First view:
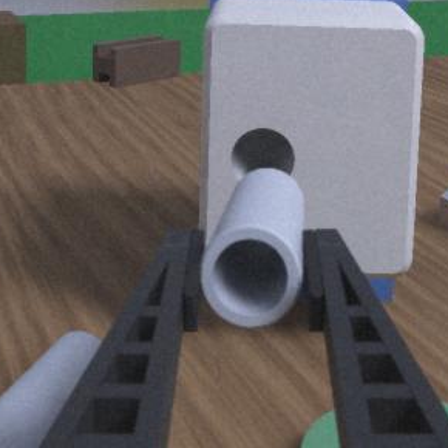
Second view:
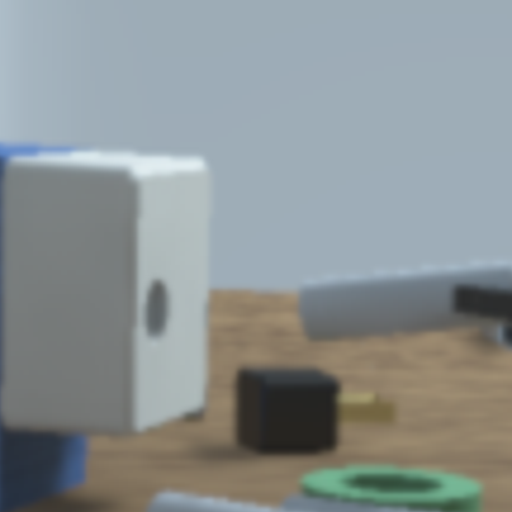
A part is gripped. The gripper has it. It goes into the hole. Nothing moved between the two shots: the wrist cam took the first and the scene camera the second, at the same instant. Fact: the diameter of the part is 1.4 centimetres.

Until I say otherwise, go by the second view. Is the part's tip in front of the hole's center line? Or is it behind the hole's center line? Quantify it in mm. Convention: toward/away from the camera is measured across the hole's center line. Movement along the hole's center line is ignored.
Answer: behind, 1 mm
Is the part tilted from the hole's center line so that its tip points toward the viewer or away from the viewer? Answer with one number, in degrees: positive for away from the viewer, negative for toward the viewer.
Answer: 4
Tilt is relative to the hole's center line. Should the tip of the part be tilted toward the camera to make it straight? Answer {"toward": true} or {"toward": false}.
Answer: {"toward": true}
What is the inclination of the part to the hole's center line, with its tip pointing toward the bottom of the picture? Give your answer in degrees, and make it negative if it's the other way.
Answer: 9
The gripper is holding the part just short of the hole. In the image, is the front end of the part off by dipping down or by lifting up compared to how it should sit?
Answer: down
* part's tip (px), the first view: (267, 205)
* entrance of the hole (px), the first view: (262, 159)
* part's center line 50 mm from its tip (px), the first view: (250, 276)
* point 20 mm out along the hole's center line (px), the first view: (262, 189)
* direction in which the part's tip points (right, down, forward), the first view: [0.06, 0.04, 1.00]
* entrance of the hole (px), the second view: (156, 311)
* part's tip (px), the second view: (310, 311)
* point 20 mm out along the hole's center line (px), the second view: (240, 317)
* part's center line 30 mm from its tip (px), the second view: (436, 299)
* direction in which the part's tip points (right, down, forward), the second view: [-0.95, 0.06, 0.30]
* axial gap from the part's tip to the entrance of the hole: 36 mm
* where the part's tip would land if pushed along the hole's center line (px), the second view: (158, 299)
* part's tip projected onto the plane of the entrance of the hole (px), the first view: (266, 148)
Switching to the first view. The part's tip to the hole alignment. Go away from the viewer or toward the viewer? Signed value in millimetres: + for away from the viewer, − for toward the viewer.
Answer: 3
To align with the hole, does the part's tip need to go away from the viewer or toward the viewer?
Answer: away
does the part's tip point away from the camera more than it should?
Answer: yes
